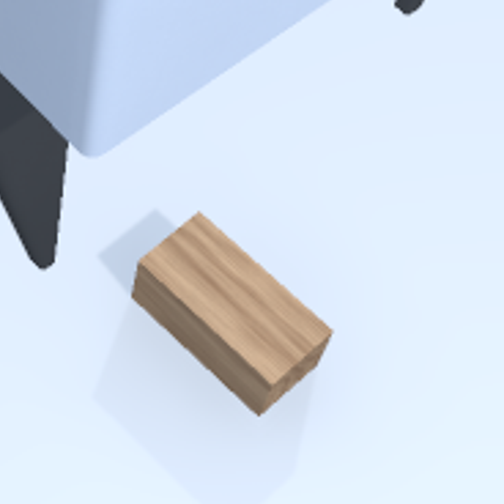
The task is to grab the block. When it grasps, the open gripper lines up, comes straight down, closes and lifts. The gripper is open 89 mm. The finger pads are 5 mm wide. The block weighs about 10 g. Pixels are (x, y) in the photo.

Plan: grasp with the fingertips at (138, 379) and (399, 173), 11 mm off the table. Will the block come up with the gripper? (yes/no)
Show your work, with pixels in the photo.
Way in: clear.
The fingers overlap it by 8 mm from their tips.
Width at the pads: 20 mm
Once gripped, the pads press on it head-on.
Weight: about 10 g
Center of mass: (228, 313), 1 mm horizontally from the middle of where it's gripped
The pads can hold that.
Answer: yes
